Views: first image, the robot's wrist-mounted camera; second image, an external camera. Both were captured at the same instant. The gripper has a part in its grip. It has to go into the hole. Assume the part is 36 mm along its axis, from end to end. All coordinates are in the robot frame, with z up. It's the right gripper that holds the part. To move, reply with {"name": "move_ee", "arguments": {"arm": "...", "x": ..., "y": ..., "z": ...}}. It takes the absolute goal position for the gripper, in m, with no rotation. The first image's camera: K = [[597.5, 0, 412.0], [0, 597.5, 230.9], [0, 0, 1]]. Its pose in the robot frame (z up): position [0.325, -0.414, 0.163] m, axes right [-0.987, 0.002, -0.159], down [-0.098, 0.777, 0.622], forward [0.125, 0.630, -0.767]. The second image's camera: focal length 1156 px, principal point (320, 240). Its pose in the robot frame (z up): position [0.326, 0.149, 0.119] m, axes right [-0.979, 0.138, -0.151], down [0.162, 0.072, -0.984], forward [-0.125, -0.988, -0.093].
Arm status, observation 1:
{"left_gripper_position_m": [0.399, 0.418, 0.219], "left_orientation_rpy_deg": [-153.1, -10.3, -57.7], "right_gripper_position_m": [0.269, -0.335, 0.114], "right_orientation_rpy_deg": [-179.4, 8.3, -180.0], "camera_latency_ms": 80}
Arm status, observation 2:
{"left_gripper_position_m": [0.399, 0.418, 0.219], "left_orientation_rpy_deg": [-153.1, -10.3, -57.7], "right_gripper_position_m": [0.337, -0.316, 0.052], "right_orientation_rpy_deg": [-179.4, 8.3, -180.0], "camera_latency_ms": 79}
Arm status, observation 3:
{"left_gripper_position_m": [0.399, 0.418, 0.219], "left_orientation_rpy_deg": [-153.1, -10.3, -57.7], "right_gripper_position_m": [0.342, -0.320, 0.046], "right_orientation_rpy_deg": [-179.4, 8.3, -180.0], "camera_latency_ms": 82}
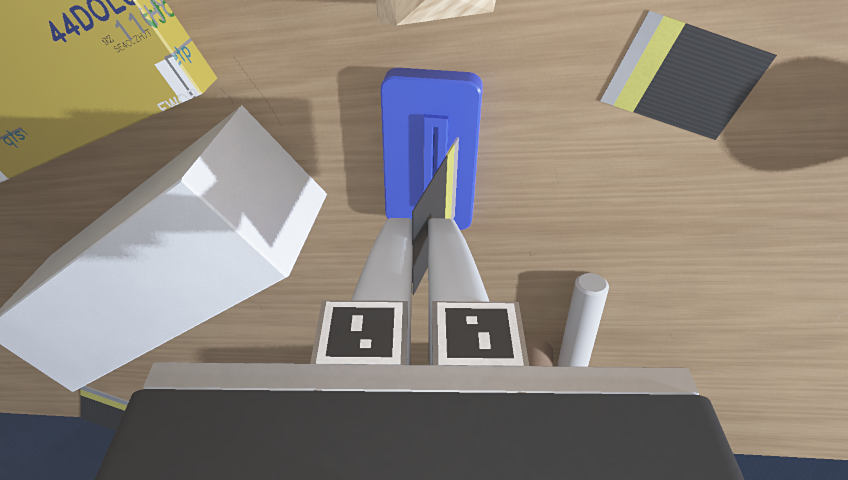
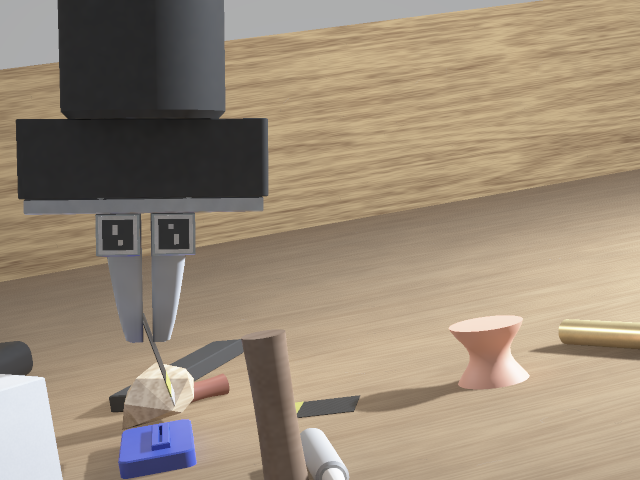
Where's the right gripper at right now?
[0.342, -0.320, 0.046]
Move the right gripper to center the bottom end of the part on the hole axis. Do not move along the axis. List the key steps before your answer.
Now at [0.342, -0.320, 0.046]
Move by [0.008, 0.005, 0.000]
x: 0.342 + 0.008 = 0.350
y: -0.320 + 0.005 = -0.315
z: 0.046 + 0.000 = 0.046
Answer: {"name": "move_ee", "arguments": {"arm": "right", "x": 0.350, "y": -0.315, "z": 0.046}}
